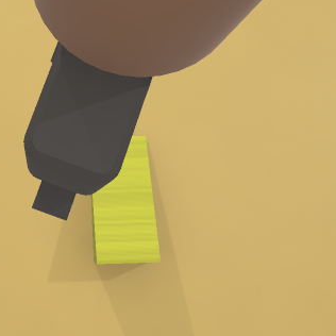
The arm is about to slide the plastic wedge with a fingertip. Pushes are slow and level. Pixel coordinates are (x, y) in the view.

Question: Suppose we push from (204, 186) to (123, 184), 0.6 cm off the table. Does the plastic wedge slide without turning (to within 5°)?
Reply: No
